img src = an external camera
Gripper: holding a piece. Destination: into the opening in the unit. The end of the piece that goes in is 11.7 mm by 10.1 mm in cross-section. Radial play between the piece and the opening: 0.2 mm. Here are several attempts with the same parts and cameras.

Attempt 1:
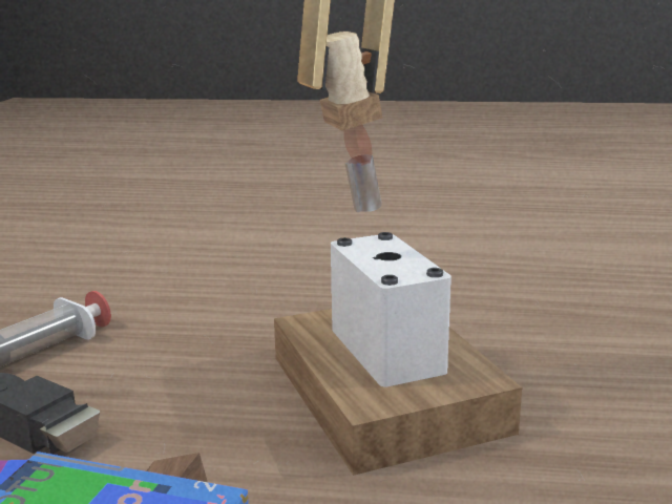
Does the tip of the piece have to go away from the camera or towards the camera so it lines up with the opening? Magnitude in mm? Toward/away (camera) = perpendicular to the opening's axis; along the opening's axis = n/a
0 mm
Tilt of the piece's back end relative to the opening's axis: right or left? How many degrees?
10° left
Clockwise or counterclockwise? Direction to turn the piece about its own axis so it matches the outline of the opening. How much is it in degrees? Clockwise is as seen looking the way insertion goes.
1° clockwise
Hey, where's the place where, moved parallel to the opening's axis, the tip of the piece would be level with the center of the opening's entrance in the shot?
(370, 256)
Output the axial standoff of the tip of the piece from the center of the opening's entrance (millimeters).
22

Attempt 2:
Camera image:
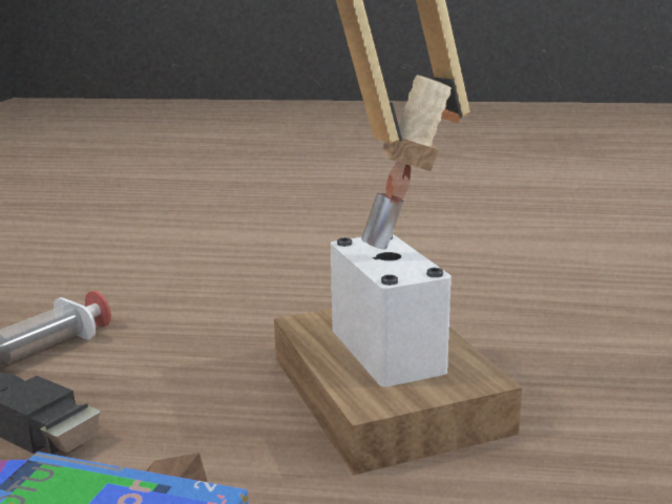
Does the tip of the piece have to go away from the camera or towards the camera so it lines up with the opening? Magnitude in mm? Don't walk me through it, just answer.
2 mm away
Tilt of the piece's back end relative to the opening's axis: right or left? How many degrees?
19° right
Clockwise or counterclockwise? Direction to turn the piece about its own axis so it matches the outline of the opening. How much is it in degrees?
14° counterclockwise
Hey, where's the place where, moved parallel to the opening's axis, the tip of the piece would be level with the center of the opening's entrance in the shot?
(376, 258)
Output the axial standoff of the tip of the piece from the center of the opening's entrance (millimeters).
6

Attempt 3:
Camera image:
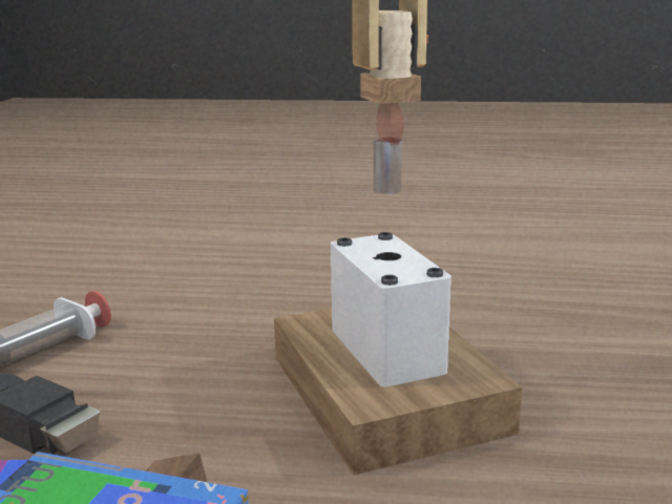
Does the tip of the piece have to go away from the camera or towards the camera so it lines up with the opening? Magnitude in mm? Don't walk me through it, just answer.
0 mm
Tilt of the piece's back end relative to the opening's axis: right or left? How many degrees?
0°
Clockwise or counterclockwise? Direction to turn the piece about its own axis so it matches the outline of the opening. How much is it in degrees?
0°
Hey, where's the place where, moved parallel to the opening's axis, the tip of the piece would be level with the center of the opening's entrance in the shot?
(388, 256)
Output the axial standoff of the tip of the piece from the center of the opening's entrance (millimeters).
29
